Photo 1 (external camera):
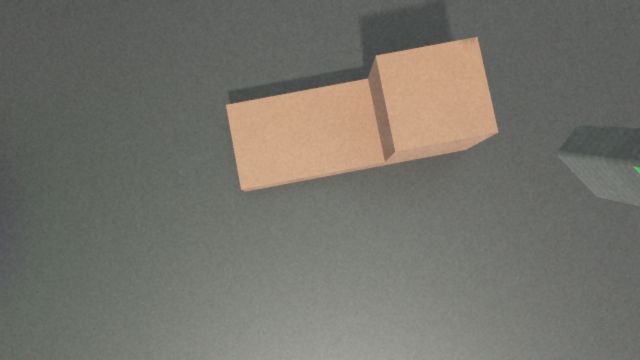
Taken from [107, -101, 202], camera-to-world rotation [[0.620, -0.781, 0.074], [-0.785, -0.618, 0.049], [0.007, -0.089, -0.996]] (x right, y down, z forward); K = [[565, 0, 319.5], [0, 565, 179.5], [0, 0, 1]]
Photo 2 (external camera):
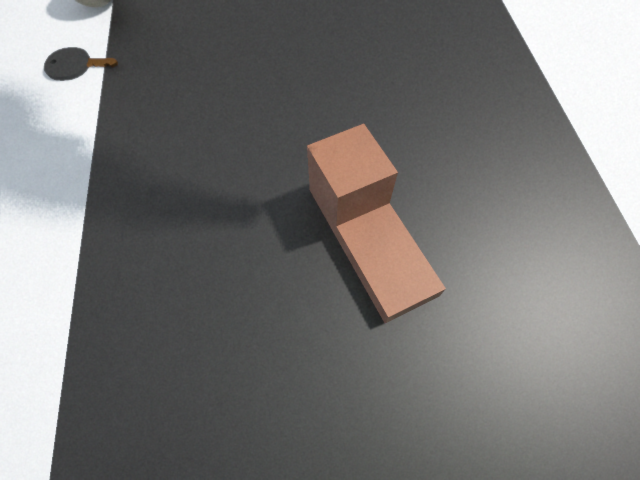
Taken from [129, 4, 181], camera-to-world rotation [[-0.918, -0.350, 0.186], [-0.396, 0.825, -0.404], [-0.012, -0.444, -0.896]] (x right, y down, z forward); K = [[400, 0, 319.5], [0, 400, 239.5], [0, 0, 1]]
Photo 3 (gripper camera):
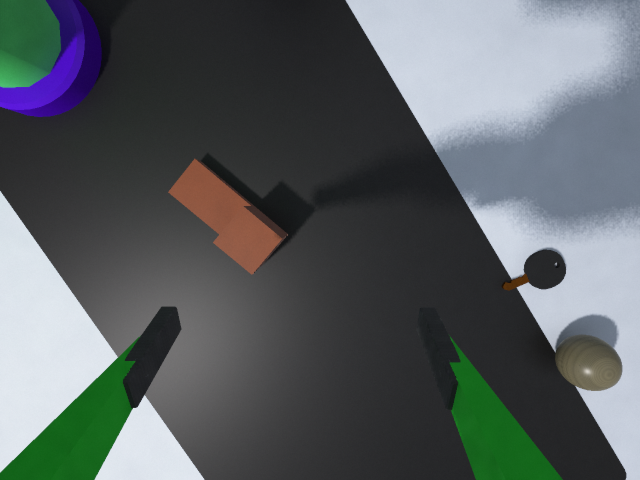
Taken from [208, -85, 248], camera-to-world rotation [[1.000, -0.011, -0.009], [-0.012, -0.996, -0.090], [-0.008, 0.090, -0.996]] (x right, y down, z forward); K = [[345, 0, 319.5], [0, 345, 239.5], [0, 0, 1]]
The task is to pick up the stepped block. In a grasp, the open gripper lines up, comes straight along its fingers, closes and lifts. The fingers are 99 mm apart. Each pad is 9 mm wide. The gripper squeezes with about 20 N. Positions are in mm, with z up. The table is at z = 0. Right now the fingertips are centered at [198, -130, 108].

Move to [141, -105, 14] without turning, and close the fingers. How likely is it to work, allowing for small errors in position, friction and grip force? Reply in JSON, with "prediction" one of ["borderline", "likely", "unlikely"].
{"prediction": "likely"}
